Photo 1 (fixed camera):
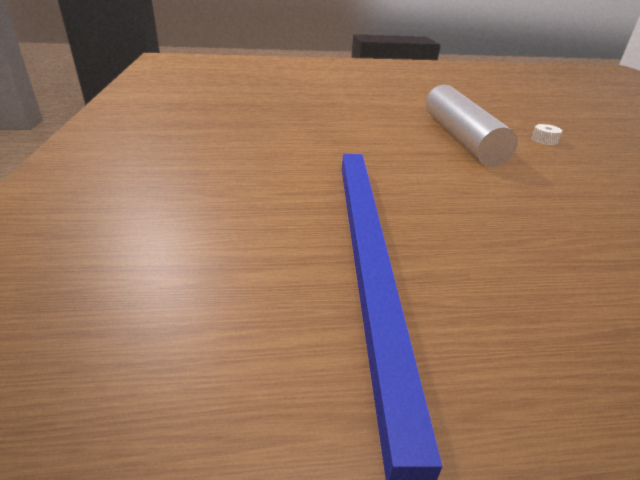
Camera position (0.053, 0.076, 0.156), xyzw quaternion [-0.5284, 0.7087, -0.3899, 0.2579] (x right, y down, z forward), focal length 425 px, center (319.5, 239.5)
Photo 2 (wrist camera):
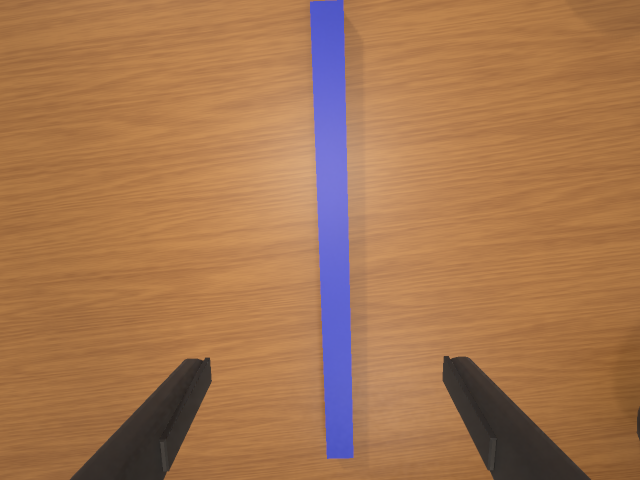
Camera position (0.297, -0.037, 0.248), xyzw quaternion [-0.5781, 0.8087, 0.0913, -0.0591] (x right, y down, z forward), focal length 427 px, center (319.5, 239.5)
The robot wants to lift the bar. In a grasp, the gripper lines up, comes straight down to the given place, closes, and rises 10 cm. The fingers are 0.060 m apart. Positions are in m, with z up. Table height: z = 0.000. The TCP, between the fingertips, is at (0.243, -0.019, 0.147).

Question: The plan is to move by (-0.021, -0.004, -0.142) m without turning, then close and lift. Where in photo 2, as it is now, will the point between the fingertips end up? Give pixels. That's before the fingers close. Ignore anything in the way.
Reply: (343, 275)

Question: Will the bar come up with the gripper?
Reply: Yes

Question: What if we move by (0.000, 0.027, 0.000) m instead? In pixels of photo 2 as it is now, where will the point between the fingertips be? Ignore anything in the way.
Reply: (228, 398)

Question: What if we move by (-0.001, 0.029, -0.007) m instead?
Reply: (228, 389)
